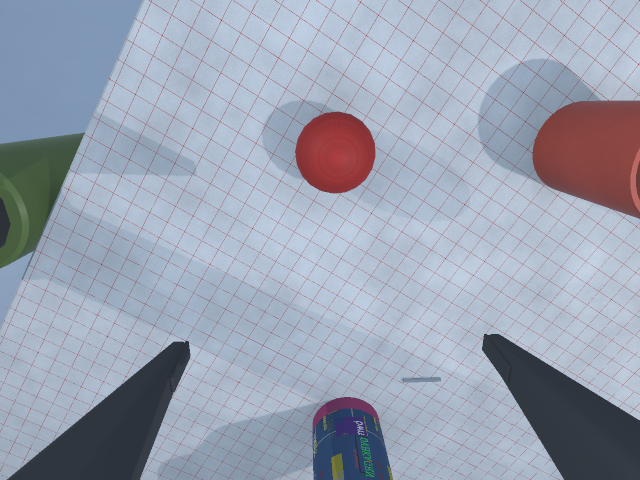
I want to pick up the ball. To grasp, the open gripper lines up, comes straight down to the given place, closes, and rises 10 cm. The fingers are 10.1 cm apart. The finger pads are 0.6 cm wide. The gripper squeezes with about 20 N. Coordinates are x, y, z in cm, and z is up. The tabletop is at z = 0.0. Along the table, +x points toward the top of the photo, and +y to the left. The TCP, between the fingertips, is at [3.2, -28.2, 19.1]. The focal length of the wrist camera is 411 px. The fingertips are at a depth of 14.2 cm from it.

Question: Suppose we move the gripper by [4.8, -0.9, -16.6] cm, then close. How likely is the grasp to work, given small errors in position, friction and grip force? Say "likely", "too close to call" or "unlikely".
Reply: likely

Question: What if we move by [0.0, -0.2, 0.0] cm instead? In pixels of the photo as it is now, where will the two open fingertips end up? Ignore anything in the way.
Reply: [196, 348] and [489, 341]

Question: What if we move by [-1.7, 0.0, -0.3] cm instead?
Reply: [196, 383] and [473, 376]

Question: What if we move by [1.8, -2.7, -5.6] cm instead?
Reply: [278, 245] and [495, 241]

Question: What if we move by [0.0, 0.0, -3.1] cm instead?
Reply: [209, 306] and [452, 301]

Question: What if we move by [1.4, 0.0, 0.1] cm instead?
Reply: [185, 312] and [488, 306]

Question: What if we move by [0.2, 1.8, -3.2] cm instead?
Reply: [166, 301] and [410, 296]

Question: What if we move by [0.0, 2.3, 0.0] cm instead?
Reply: [121, 350] and [417, 343]

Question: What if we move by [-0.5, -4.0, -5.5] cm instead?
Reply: [307, 290] and [515, 286]
